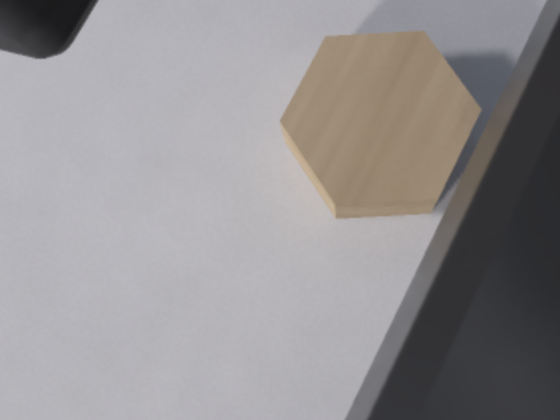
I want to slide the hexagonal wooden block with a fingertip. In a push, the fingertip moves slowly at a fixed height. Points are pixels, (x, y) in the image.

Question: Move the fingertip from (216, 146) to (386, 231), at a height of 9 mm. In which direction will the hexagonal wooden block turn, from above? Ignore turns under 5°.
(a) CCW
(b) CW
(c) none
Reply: a
